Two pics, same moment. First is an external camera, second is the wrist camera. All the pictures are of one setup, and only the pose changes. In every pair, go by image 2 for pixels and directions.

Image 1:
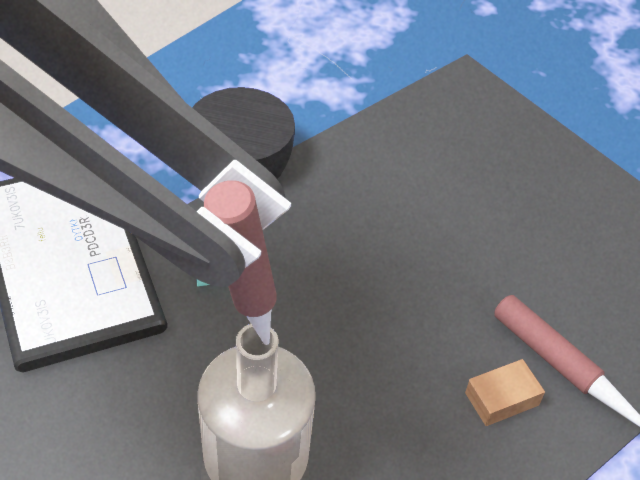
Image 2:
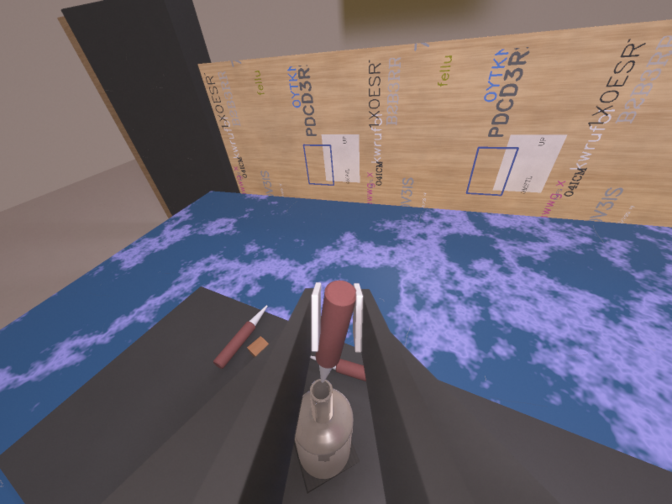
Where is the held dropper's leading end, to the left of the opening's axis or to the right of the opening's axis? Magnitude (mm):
1 mm right
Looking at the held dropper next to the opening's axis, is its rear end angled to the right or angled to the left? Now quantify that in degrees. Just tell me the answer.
6° right
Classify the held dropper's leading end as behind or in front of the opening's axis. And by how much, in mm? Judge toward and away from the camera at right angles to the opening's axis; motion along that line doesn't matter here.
3 mm behind
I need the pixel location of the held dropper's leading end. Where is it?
(322, 380)
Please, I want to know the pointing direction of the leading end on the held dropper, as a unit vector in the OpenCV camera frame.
[-0.12, 0.75, 0.65]

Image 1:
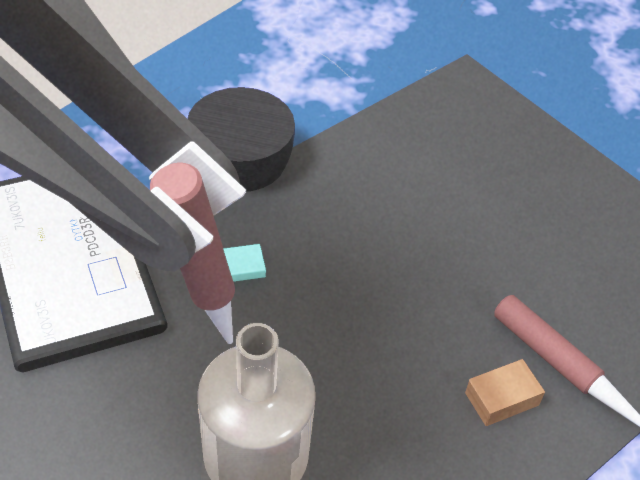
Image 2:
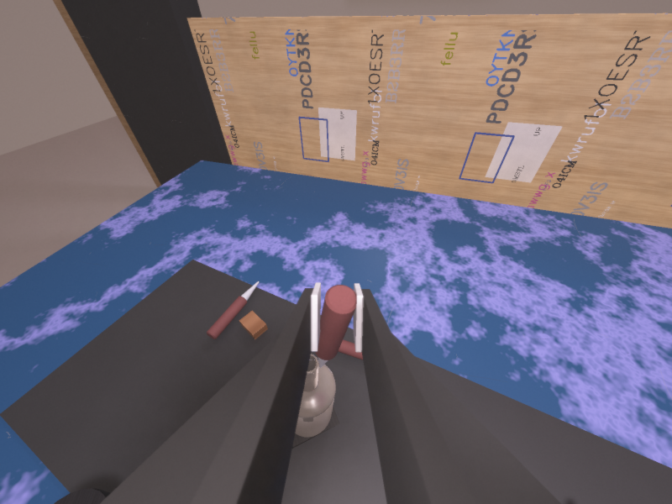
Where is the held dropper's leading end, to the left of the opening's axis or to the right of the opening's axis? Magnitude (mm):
8 mm right
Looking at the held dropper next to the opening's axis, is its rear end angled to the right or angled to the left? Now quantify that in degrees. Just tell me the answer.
4° right
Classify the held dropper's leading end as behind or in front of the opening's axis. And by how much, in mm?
6 mm in front
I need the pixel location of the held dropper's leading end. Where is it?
(320, 366)
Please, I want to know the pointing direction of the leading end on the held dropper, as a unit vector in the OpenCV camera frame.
[-0.14, 0.65, 0.75]

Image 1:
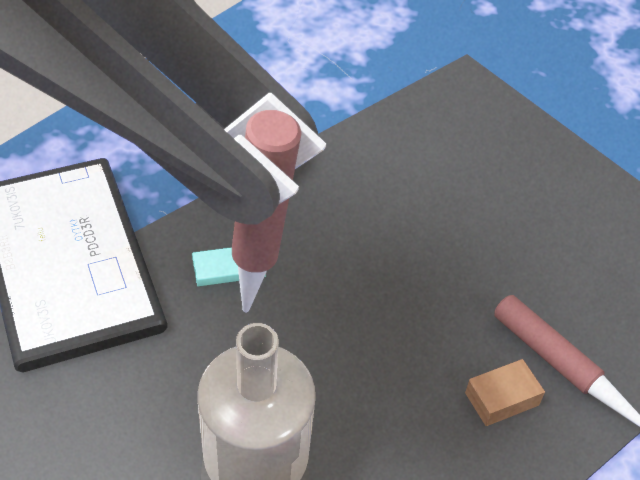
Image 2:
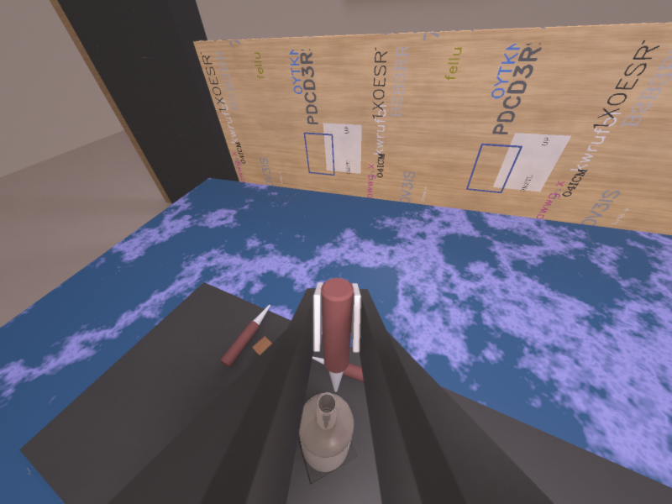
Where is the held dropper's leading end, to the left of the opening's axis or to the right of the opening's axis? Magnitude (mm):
5 mm right
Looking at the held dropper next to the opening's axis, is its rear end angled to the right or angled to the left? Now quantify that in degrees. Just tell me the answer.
2° left
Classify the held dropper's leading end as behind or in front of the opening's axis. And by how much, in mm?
1 mm in front
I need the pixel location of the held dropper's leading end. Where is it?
(335, 390)
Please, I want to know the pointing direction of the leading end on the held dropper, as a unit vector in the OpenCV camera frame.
[-0.01, 0.80, 0.59]

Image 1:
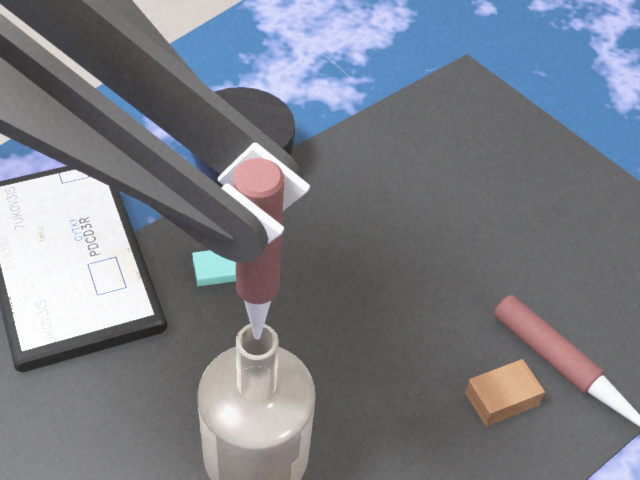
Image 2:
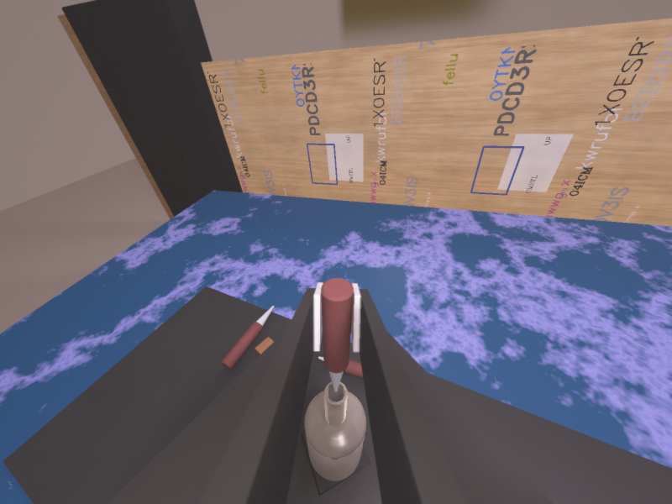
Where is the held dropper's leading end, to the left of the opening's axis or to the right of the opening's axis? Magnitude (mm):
0 mm
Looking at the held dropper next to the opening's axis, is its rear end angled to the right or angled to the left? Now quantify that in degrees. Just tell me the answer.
0°
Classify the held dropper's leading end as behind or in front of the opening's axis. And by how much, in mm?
0 mm
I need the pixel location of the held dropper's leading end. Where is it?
(335, 390)
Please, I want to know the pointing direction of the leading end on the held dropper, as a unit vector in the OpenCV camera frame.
[-0.01, 0.80, 0.59]
